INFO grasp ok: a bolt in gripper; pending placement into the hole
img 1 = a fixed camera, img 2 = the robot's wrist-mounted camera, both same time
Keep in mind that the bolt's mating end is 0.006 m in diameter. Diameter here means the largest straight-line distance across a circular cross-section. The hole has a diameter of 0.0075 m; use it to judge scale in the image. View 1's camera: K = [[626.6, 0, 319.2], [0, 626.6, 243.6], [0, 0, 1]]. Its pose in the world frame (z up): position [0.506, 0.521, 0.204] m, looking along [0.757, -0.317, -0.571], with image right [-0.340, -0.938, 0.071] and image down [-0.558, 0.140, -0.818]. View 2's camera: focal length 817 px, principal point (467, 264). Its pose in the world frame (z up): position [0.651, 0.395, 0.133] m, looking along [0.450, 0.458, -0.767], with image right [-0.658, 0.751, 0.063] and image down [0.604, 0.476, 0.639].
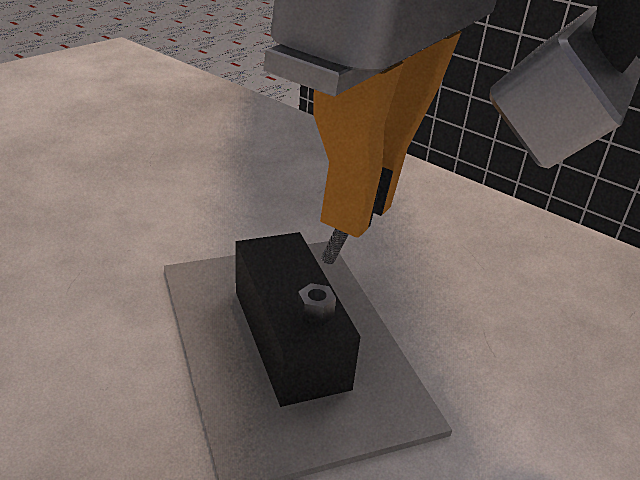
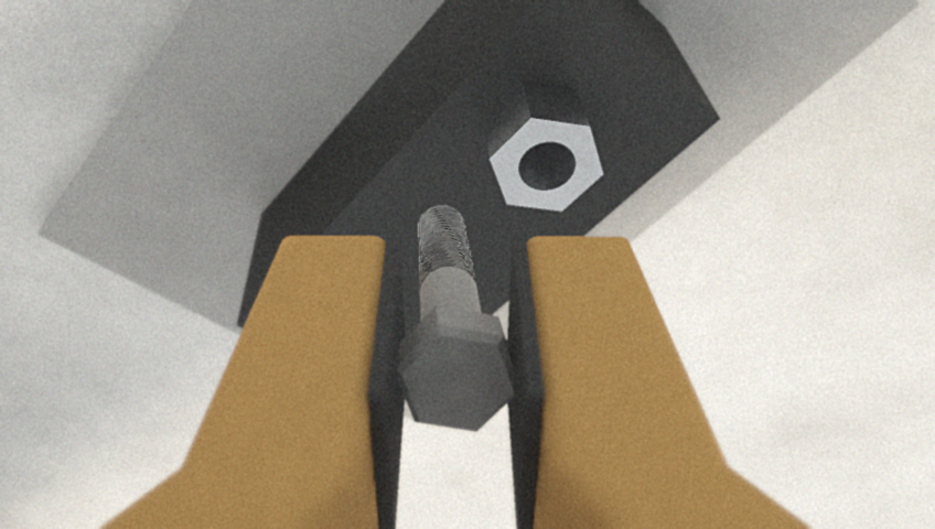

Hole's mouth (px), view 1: (317, 294)
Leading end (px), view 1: (327, 259)
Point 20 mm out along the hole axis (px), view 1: (320, 254)
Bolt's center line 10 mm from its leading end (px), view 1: (336, 242)
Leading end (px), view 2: (441, 226)
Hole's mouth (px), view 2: (547, 166)
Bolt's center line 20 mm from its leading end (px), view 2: (448, 292)
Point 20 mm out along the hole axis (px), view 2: (571, 265)
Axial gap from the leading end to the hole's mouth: 8 mm
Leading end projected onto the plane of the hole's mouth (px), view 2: (439, 192)
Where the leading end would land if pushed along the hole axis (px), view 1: (326, 273)

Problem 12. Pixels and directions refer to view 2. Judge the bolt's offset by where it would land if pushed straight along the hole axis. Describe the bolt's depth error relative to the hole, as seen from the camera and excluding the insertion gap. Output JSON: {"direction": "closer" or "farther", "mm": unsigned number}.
{"direction": "farther", "mm": 1}

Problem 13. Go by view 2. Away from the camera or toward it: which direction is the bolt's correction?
Toward the camera.

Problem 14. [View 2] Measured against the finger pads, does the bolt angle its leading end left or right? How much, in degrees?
Left, 3 deg

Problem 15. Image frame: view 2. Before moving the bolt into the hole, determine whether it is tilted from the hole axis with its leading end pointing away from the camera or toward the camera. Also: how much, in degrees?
Away, 17 deg

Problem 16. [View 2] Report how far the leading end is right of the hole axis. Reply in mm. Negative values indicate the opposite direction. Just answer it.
-14

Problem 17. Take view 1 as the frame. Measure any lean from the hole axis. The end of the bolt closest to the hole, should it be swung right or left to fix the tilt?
It should be swung right.

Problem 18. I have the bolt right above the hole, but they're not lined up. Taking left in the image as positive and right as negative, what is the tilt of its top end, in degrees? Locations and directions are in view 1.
-16°

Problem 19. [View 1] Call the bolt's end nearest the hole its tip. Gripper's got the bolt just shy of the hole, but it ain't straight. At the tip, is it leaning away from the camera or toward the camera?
Away

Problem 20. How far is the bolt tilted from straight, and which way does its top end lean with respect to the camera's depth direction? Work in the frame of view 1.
8 degrees, top end toward the camera
